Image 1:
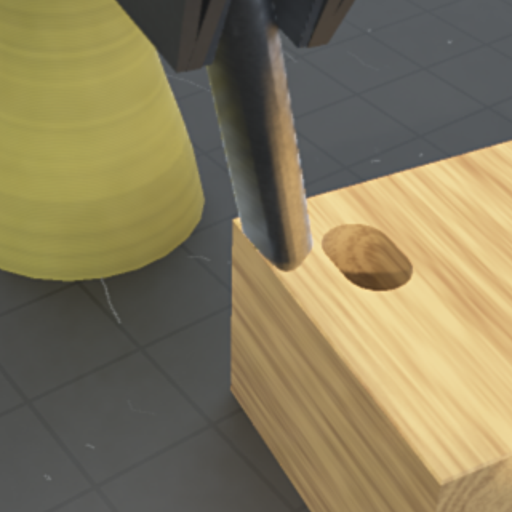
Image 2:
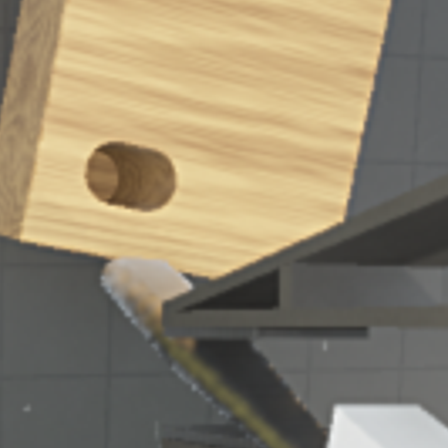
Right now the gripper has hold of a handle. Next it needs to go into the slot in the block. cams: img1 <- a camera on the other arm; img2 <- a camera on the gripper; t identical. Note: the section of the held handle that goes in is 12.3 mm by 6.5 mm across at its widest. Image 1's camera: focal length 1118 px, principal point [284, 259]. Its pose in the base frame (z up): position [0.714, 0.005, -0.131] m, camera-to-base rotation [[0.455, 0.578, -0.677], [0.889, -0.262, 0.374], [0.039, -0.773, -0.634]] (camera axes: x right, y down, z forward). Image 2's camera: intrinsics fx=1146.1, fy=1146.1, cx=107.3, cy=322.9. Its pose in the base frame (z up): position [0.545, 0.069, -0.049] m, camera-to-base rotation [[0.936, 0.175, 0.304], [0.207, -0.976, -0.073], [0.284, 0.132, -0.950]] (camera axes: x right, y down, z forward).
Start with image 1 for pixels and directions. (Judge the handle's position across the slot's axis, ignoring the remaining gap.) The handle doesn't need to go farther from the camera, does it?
Yes, it does.

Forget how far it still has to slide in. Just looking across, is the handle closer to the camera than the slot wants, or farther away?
closer

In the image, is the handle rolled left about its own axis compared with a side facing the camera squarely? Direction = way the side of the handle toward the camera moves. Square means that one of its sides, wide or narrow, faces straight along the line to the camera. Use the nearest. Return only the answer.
No

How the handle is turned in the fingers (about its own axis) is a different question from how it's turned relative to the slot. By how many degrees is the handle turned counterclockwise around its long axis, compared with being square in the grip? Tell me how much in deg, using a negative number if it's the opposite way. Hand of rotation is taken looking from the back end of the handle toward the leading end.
0

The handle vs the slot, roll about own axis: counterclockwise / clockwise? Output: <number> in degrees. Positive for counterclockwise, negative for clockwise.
10

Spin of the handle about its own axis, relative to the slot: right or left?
Right

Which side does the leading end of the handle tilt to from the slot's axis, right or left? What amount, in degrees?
9° right

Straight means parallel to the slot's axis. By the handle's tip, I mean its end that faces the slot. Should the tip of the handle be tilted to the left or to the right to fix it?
The tip should be tilted to the left.

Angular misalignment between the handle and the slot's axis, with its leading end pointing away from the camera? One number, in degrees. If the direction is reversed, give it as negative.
7

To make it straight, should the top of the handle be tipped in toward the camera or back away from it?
It should be tipped 7 degrees back away from the camera.
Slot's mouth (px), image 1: [366, 256]
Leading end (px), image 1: [280, 255]
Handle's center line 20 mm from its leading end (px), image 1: [260, 148]
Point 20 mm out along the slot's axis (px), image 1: [378, 146]
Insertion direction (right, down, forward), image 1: [-0.04, 0.77, 0.63]
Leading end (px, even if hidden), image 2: [131, 270]
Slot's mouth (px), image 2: [131, 176]
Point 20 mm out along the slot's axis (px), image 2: [170, 178]
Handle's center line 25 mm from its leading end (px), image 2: [177, 318]
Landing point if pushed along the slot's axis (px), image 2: [119, 267]
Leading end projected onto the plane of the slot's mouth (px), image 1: [279, 289]

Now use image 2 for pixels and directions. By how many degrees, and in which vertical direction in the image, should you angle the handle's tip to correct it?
12° down

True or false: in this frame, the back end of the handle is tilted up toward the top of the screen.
False
